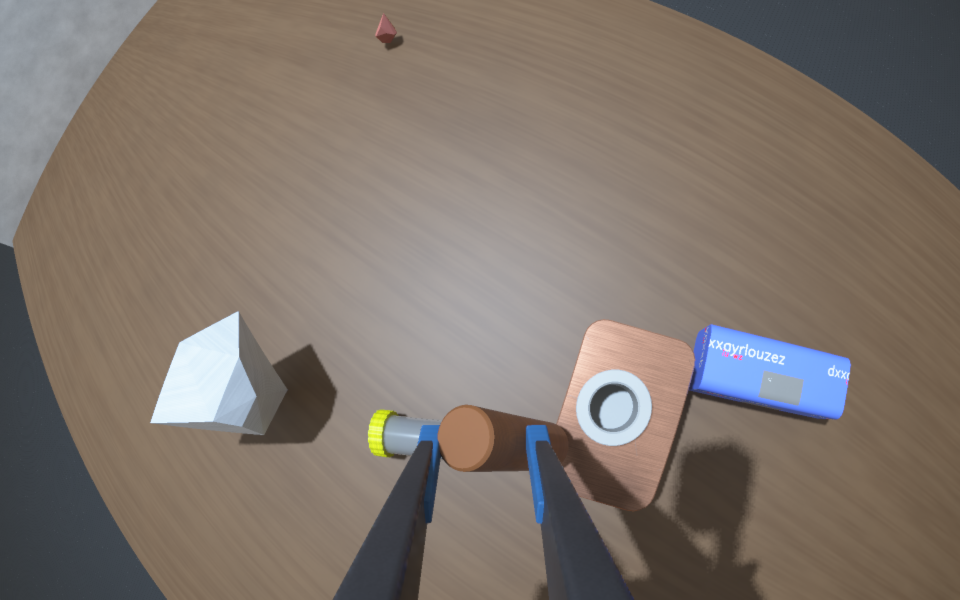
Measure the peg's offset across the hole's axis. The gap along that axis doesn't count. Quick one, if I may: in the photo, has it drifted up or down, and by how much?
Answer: Down, 15.9 mm

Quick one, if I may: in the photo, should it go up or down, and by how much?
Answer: Up, 15.9 mm

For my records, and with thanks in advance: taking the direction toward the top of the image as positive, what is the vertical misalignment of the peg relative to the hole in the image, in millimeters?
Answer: -15.9 mm

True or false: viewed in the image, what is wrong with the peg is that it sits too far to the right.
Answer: False

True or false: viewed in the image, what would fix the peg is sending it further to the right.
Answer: True

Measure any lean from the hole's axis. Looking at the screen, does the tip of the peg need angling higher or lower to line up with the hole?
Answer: Higher

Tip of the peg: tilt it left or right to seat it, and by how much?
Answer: Left by 19°

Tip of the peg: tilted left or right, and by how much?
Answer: Right by 19°

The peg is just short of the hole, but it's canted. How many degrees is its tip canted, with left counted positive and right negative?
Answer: -19°
